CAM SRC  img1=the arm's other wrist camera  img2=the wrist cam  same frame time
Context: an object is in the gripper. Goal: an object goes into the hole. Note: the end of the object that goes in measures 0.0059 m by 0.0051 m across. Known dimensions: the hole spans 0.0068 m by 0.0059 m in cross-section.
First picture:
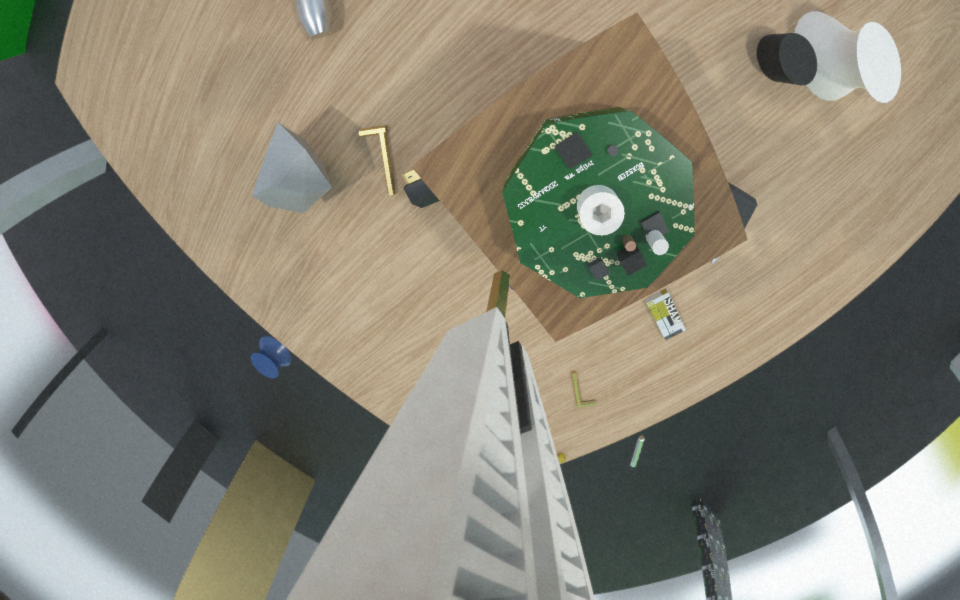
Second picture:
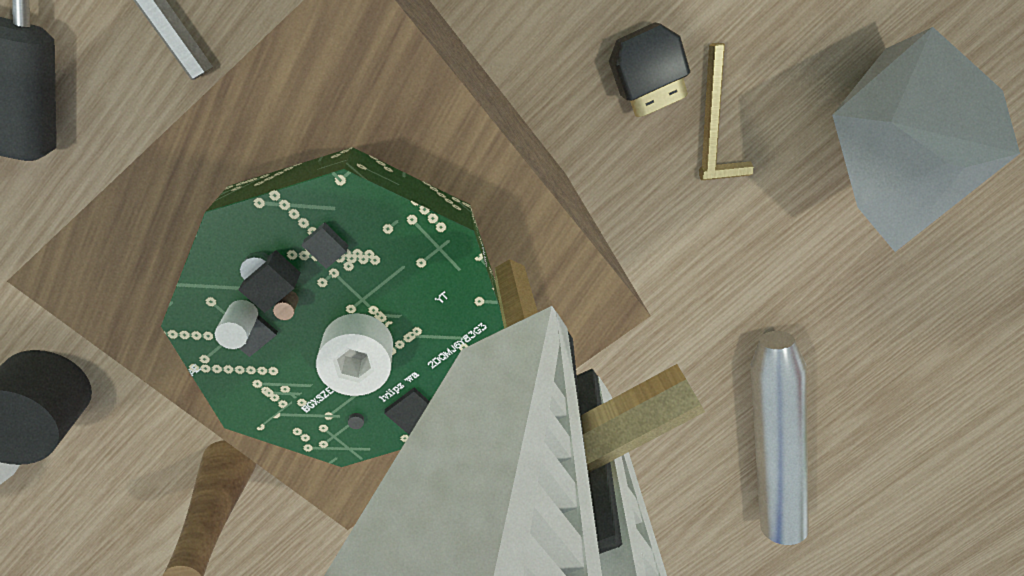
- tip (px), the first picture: [501, 277]
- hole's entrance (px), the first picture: [602, 214]
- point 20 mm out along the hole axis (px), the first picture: [614, 241]
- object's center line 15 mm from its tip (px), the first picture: [497, 304]
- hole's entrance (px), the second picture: [353, 365]
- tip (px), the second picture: [509, 273]
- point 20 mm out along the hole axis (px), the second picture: [341, 430]
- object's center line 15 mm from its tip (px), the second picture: [519, 314]
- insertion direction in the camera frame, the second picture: [-0.11, -0.45, 0.89]
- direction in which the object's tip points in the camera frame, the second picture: [-0.11, -0.45, 0.89]
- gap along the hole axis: 7 mm
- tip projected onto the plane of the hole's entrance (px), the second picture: [505, 258]
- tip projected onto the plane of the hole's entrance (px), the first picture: [503, 267]
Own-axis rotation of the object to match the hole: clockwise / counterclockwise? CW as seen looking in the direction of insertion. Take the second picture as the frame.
counterclockwise
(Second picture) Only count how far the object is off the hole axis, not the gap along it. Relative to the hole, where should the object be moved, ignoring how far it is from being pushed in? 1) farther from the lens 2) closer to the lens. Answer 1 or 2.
1
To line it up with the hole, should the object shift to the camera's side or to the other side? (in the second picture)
the other side
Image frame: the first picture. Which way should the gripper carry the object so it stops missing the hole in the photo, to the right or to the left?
It should carry it to the right.
